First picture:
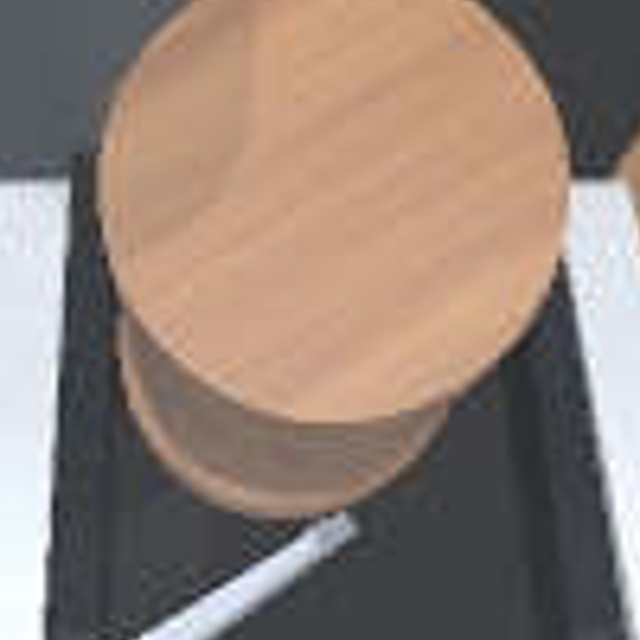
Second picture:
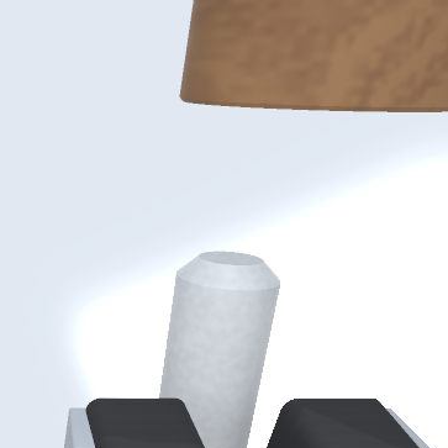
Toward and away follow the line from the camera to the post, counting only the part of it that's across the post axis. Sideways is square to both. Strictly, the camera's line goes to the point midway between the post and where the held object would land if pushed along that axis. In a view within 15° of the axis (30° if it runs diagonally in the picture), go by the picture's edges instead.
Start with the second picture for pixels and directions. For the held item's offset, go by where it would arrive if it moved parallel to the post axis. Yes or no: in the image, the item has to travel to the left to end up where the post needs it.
Yes
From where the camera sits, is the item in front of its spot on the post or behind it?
in front
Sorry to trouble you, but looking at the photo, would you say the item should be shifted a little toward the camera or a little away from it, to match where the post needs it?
away
